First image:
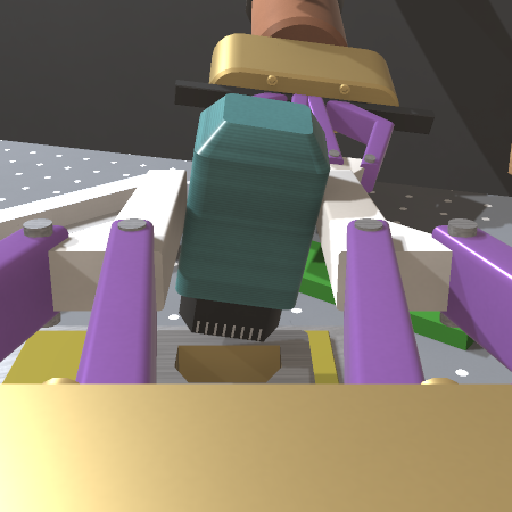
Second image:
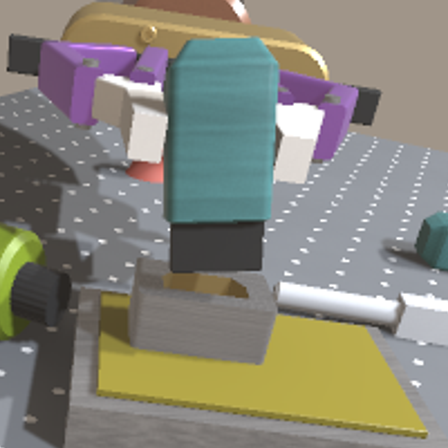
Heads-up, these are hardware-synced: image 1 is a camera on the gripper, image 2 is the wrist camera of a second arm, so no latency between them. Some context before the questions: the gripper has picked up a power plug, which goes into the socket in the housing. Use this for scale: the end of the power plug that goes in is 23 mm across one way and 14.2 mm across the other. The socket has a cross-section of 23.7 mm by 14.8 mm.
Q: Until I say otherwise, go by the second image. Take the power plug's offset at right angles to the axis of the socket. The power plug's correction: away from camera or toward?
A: Away from the camera.
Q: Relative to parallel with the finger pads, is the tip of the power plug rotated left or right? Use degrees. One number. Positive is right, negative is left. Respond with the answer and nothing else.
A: 9
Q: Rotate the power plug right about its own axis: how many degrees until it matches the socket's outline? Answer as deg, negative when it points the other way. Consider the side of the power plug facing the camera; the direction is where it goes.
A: 0
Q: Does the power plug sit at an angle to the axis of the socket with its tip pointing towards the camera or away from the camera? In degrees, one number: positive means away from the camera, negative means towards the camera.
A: -12
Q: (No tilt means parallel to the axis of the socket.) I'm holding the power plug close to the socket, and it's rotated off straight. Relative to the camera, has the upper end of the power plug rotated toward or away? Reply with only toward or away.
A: away
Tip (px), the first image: (228, 316)
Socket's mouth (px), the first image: (228, 363)
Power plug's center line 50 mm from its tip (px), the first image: (265, 125)
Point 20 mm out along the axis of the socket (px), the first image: (227, 281)
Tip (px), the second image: (213, 269)
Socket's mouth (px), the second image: (204, 283)
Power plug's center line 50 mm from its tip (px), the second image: (220, 54)
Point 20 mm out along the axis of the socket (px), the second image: (221, 210)
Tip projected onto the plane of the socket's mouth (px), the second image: (207, 294)
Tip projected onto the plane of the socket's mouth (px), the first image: (229, 343)
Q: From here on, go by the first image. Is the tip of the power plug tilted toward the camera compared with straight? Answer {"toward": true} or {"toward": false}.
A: {"toward": false}
